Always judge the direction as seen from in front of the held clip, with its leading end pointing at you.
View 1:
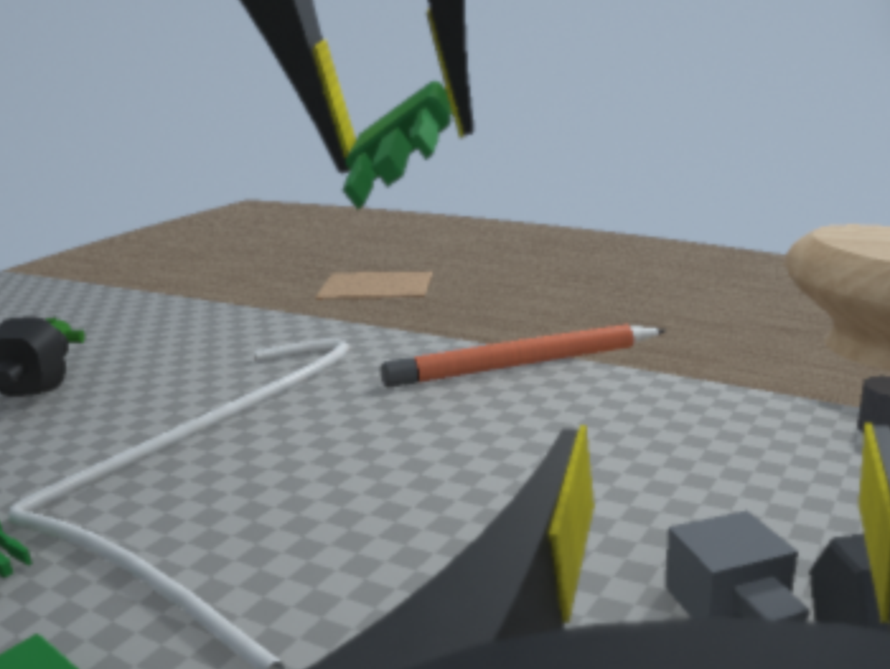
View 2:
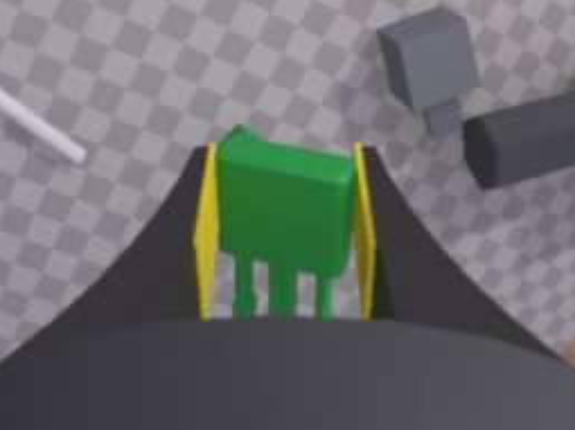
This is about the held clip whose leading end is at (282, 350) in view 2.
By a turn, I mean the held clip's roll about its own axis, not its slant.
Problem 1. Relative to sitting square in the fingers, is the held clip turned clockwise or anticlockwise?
anticlockwise
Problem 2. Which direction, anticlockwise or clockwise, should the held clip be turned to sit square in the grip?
clockwise
